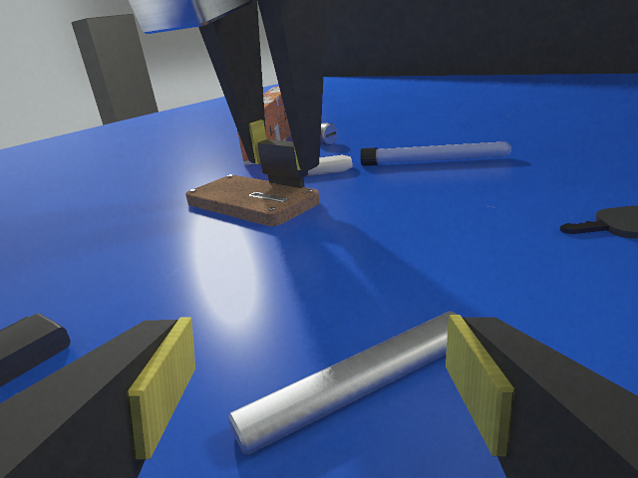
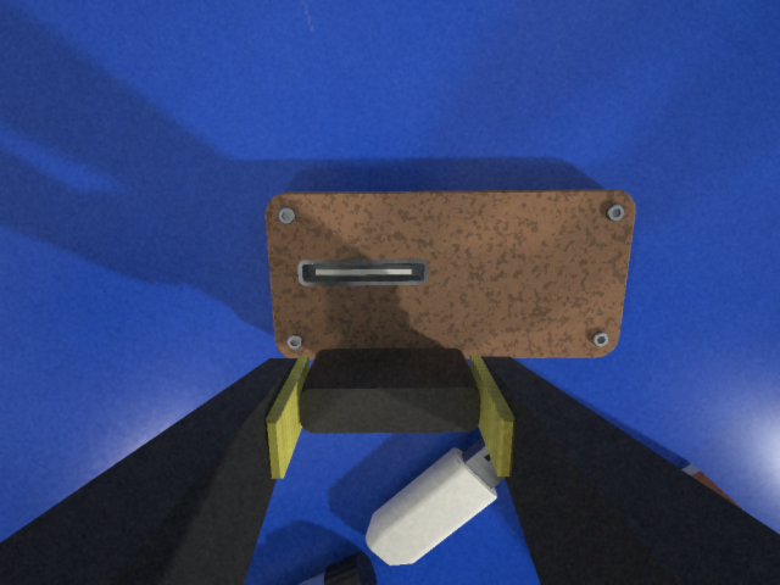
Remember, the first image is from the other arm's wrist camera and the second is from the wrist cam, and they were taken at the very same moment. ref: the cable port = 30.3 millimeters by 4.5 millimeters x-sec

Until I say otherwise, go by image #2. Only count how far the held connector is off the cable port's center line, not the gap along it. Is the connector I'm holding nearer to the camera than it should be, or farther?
It's farther than it should be.
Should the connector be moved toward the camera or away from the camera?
toward the camera
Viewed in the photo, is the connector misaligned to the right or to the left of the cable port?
Right
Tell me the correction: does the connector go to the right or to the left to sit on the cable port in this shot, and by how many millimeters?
To the left, 8.5 millimeters
